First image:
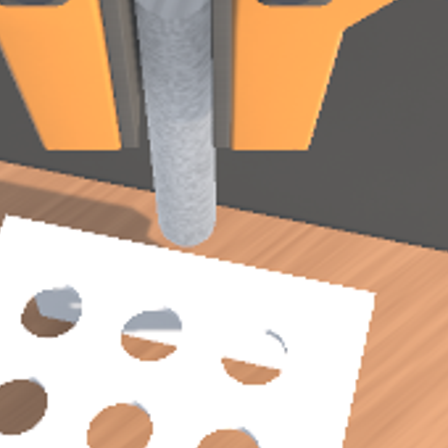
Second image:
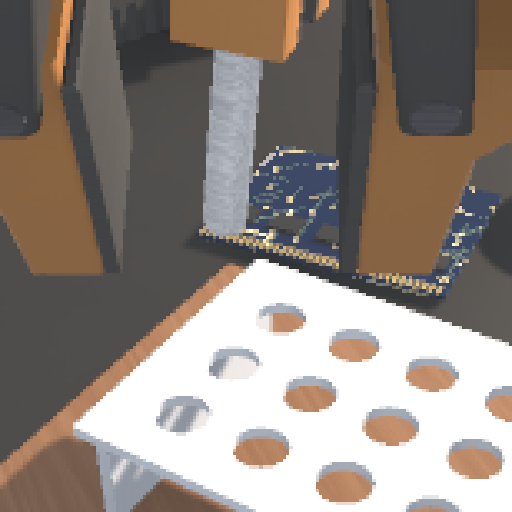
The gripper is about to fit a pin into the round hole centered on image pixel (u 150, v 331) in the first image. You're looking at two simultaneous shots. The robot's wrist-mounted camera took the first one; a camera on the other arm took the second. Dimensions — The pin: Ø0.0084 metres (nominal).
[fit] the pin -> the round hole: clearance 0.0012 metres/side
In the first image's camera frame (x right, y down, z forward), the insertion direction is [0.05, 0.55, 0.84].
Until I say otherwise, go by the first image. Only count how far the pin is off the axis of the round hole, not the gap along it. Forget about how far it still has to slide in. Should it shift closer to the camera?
Yes
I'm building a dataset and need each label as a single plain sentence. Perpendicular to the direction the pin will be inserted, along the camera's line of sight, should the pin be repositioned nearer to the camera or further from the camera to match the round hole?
It should be repositioned nearer to the camera.
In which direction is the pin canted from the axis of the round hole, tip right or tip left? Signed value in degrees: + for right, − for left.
-1.2
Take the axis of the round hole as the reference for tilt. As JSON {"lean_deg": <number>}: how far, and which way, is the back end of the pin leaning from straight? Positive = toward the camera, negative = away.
{"lean_deg": 5.7}
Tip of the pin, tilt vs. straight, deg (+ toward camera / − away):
-5.7°
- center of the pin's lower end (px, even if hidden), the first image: [187, 230]
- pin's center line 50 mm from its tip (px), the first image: [175, 30]
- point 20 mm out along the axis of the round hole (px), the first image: [139, 271]
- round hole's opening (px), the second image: [233, 363]
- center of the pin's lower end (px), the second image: [223, 233]
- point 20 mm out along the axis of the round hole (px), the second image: [230, 281]
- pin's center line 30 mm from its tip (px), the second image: [235, 91]
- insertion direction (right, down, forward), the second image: [0.02, 0.80, 0.61]
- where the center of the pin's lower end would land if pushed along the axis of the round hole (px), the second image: [227, 338]
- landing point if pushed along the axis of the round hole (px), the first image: [197, 310]
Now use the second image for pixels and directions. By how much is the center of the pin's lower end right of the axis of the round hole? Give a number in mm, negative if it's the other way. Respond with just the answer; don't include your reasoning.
-1.0
